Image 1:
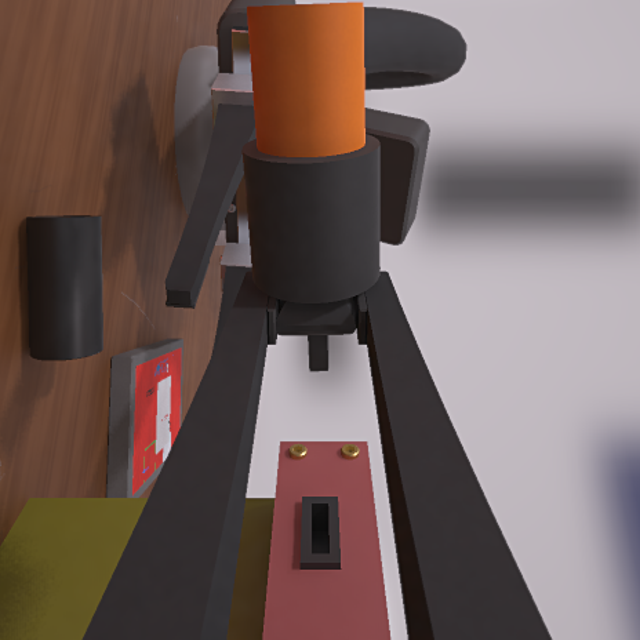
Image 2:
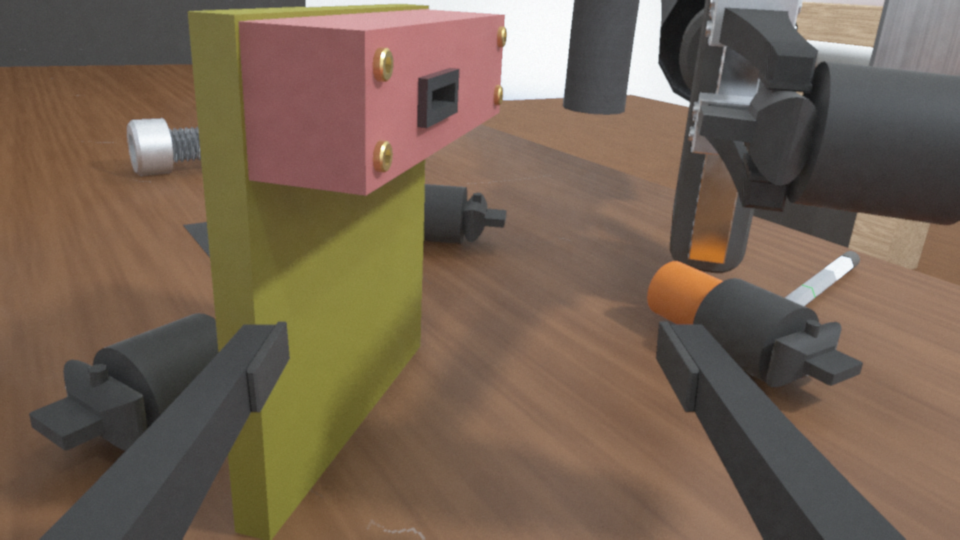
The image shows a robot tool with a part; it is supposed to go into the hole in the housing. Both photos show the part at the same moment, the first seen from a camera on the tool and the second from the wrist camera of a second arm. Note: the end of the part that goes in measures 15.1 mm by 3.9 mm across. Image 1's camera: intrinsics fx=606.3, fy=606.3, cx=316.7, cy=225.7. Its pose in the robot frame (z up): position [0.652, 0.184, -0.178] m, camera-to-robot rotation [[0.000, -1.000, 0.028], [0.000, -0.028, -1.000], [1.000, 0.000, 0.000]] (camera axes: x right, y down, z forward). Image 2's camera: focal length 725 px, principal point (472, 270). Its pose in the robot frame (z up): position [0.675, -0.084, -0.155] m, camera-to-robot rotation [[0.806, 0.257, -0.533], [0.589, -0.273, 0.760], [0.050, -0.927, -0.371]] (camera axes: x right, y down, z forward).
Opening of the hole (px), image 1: (320, 527)
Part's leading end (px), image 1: (319, 352)
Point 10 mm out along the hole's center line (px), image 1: (320, 494)
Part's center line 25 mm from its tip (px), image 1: (315, 243)
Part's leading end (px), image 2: (699, 119)
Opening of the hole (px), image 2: (444, 96)
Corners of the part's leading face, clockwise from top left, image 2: (700, 105), (703, 114), (699, 135), (696, 124)
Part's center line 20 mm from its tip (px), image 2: (811, 134)
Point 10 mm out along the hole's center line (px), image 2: (491, 101)
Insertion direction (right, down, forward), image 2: [-0.96, -0.15, 0.24]
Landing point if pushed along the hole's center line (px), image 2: (448, 96)
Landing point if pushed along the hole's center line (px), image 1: (319, 536)

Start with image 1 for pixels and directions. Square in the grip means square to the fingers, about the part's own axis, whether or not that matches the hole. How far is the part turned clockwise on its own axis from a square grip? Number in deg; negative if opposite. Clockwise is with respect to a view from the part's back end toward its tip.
2

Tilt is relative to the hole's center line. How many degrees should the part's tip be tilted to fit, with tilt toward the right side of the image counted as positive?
-2°

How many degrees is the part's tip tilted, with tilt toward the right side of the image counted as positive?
2°

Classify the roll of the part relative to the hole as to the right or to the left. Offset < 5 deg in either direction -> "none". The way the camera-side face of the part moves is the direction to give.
none

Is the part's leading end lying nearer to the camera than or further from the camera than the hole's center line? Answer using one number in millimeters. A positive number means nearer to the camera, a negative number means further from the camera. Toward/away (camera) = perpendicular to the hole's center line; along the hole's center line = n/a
2.8

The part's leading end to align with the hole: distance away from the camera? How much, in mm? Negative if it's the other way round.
2.8

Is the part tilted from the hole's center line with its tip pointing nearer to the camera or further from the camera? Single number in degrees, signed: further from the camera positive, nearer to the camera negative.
1

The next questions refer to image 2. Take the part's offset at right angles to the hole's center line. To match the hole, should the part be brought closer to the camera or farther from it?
Closer

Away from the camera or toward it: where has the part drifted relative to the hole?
Away from it
